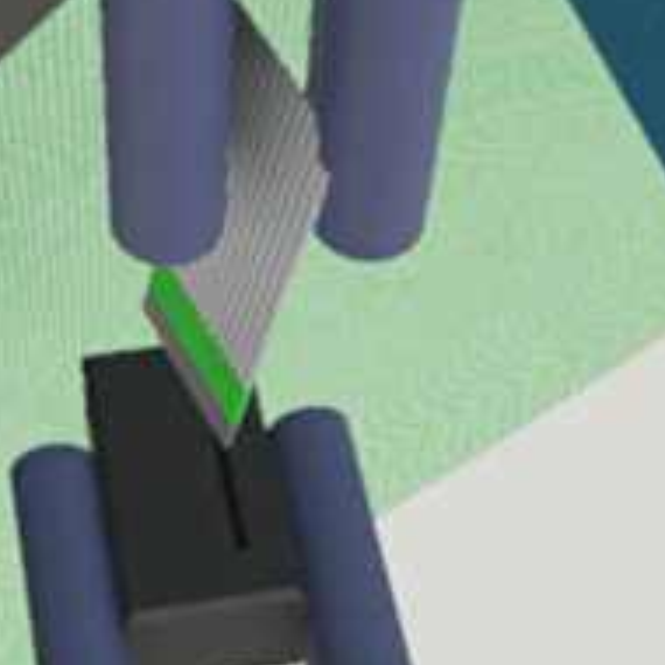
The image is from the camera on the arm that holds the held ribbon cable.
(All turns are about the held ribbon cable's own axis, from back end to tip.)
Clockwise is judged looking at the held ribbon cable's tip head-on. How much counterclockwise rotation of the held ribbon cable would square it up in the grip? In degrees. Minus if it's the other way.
27
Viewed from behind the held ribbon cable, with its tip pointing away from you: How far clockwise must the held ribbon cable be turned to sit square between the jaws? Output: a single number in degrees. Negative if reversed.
27
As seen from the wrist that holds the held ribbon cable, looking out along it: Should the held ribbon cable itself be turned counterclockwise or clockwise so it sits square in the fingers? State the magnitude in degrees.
clockwise, 27 degrees
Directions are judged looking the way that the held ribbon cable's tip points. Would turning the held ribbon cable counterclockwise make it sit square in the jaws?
no
